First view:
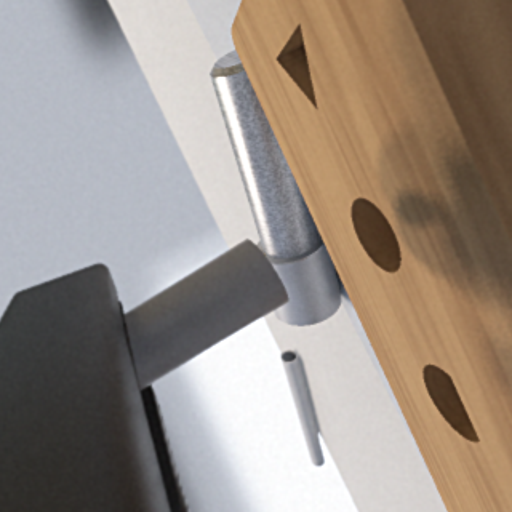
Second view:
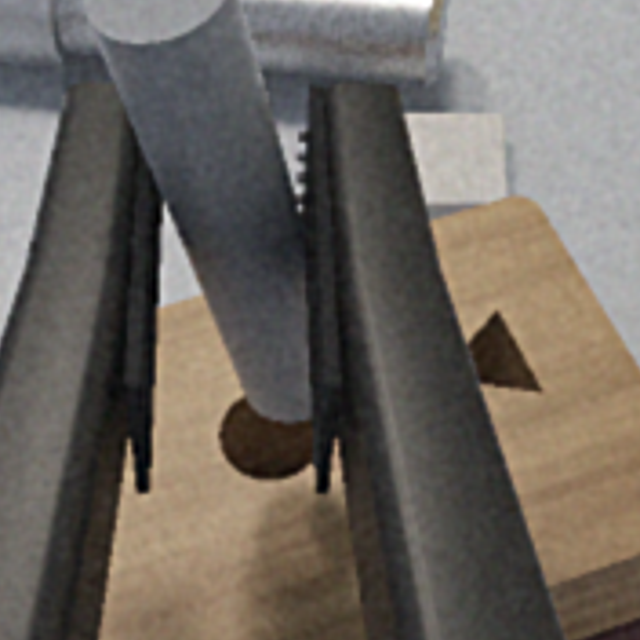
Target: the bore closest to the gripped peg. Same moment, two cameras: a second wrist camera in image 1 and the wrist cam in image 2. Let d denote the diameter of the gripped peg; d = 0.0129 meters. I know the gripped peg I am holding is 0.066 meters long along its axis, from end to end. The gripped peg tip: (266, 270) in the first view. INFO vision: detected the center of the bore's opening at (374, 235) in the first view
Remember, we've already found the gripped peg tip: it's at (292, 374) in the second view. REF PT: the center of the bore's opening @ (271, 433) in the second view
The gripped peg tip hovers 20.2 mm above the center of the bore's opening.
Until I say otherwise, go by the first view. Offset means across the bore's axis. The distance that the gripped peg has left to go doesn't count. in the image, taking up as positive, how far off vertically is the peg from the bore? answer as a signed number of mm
+2.3 mm
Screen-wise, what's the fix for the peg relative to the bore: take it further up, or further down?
Take it further down on the screen.
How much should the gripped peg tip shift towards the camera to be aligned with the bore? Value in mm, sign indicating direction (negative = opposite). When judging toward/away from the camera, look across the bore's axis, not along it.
-4.9
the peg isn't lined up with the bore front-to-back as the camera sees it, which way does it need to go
back, away from the camera
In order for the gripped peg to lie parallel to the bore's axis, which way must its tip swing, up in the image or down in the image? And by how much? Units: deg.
down, 7 degrees
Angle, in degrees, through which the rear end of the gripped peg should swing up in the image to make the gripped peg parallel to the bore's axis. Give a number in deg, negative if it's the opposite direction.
7
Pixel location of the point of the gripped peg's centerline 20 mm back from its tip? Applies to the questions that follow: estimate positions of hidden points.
(165, 332)
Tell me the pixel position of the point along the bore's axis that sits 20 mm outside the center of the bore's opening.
(267, 284)
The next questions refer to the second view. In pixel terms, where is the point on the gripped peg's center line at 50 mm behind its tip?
(200, 110)
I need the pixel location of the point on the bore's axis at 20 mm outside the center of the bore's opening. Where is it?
(259, 352)
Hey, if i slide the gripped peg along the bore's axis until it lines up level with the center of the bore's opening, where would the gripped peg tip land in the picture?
(302, 454)
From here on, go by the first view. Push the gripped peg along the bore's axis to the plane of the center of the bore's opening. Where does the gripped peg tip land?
(379, 218)
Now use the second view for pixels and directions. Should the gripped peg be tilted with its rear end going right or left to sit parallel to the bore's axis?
right
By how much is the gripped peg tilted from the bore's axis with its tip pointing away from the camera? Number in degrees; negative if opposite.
1
